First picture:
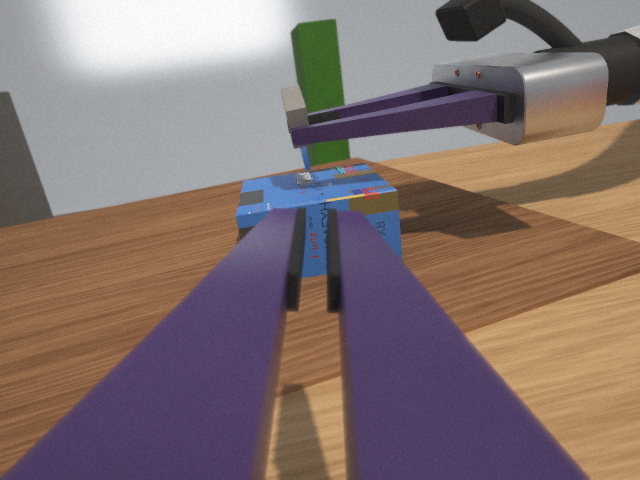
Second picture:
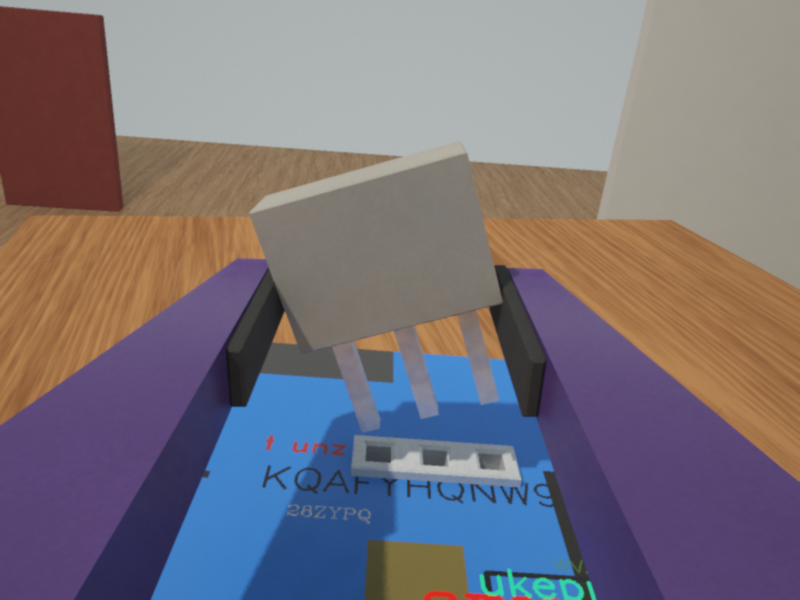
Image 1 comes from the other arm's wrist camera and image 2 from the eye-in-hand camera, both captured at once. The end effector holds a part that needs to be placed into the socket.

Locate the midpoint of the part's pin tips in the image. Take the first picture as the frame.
[305, 160]
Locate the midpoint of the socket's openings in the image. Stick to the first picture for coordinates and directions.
[303, 177]
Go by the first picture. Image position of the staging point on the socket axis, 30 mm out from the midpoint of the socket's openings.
[297, 136]
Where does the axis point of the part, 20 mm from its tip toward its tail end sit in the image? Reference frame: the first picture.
[300, 135]
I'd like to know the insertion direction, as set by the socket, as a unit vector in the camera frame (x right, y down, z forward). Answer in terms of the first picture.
[0.13, 0.93, 0.35]
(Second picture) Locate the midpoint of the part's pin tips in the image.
[429, 412]
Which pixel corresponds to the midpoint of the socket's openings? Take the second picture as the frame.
[435, 455]
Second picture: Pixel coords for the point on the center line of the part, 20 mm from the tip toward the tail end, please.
[402, 322]
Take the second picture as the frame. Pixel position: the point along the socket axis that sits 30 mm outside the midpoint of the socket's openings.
[453, 329]
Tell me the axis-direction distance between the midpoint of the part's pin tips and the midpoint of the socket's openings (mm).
12.9
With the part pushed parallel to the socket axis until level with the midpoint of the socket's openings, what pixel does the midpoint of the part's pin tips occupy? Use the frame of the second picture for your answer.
[422, 463]
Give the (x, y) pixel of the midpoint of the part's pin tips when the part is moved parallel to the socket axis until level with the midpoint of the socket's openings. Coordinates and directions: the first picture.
[307, 177]
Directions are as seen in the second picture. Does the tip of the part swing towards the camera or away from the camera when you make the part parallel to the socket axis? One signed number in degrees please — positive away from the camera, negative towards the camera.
1.9
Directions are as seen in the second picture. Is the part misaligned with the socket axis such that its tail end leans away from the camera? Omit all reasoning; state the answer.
yes
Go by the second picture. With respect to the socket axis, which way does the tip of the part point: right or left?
right
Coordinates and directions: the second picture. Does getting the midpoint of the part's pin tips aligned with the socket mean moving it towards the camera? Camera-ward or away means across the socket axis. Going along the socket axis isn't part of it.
no
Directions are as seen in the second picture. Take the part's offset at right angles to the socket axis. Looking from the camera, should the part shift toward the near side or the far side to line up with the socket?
Far side
